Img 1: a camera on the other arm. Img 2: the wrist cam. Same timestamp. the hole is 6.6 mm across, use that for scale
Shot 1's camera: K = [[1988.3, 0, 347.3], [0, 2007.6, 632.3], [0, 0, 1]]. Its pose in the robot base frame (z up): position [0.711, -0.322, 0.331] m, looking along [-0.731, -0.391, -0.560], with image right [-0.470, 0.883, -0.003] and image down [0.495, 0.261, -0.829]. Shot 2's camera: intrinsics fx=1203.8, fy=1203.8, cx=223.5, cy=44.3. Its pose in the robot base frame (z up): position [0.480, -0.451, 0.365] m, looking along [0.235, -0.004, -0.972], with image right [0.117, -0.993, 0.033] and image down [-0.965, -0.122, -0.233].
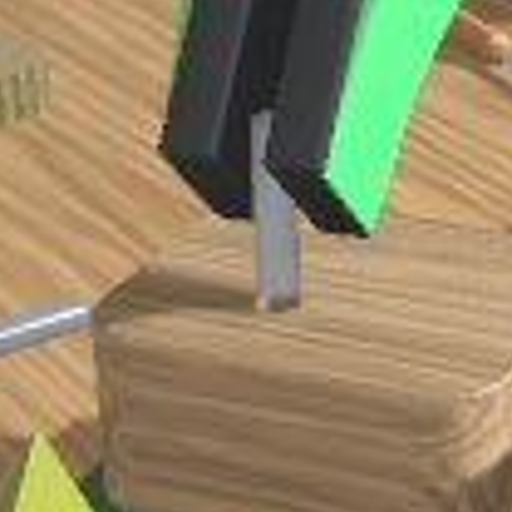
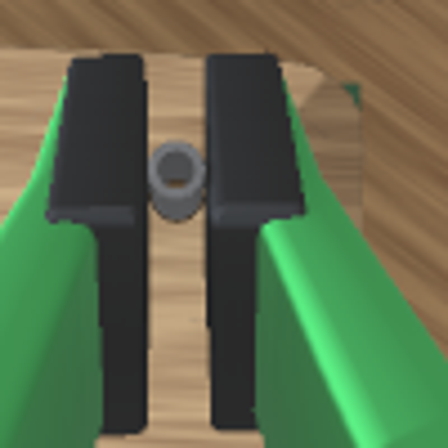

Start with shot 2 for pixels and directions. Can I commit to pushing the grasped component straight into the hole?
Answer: Yes. It's lined up and straight, so slide it straight in.
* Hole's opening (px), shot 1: [278, 301]
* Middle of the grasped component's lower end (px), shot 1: [277, 287]
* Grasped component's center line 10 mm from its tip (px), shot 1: [276, 216]
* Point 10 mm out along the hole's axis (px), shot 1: [276, 231]
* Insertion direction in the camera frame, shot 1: [0.00, 0.83, 0.56]
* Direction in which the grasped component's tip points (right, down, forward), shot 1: [0.00, 0.83, 0.56]
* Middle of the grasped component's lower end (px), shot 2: [176, 194]
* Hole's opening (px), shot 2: [177, 196]
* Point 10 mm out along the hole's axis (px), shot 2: [176, 186]
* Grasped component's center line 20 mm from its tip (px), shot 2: [176, 173]
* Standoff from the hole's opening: 2 mm
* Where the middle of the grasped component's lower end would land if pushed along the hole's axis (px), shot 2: [177, 196]
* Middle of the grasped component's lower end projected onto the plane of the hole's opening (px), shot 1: [278, 301]
